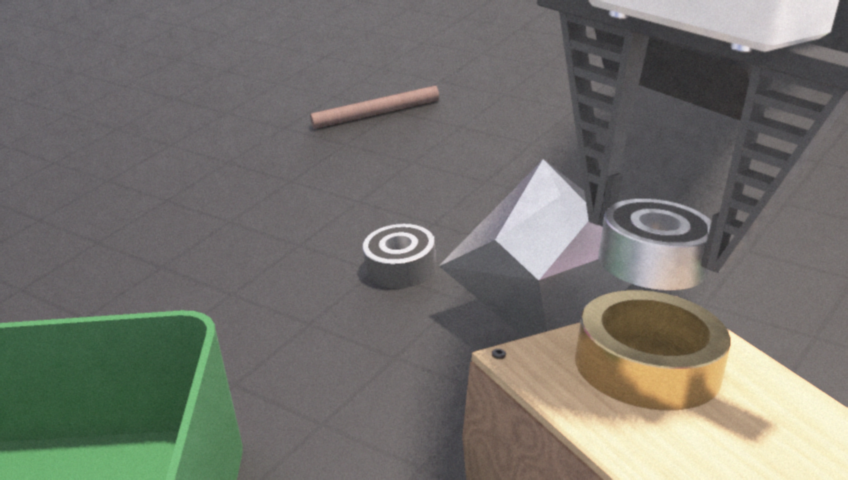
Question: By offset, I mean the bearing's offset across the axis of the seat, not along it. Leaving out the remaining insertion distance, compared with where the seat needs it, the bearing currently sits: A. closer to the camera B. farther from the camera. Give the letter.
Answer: B
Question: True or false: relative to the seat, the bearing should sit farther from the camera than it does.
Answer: False
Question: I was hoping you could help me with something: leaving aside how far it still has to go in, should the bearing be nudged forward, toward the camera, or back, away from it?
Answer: forward
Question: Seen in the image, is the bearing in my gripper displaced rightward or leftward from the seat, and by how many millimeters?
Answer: Leftward, 4.0 mm
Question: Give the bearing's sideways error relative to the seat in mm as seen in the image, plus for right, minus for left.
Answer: -4.0 mm
